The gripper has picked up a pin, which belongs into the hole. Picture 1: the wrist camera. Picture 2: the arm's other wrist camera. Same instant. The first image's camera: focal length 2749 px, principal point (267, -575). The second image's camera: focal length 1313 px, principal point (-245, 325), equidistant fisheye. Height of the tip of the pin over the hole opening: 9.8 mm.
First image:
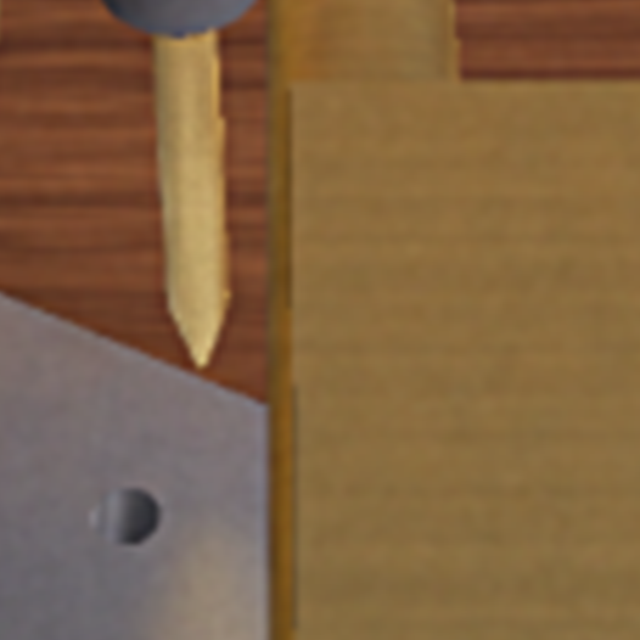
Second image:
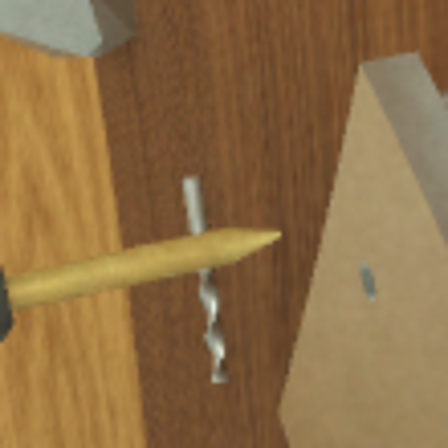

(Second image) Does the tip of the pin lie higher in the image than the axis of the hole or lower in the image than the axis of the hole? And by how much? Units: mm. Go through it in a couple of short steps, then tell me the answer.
Tip at (280, 233), hole at (368, 281)
Gap along the axis ≈ 9.8 mm
Pushed straight in, it lands at (348, 218)
Its miss has a component of 66.3 px toward the top of the picture
Scale that way ≈ 7.64 px/mm
Offset = 66.3 / 7.64 = 8.7 mm
=> Higher, 8.7 mm
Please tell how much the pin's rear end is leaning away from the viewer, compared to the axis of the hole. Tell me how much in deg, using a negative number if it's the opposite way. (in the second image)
3
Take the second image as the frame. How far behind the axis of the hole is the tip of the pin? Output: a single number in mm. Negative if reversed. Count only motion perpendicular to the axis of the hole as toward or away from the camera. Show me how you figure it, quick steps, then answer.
The second image: tip at (280, 233), hole at (368, 281)
The first image: tip at (201, 363), hole at (126, 516)
Let g be the gap along the axis, d the offset away from the second image's camera, and s the offset downward in the second image
s ≈ -8.7 mm
In the second image it looks 9.9 mm out along the axis: 0.95 g + 0.32 d + 0.01 s = 9.9
In the first image it looks 10.8 mm out along the axis: 0.59 g + 0.7 d - 0.4 s = 10.8
Solving: g = 9.8 mm, d = 2.2 mm
=> 2.2
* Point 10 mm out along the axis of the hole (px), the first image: (123, 434)
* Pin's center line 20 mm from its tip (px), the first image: (191, 176)
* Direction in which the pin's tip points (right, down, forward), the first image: [0.03, 0.87, 0.49]
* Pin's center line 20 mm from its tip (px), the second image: (135, 266)
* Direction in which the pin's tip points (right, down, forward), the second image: [0.96, -0.21, -0.20]
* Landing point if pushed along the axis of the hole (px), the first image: (203, 443)
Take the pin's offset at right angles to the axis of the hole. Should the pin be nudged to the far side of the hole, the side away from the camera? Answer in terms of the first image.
No
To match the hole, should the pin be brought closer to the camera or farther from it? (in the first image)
Closer
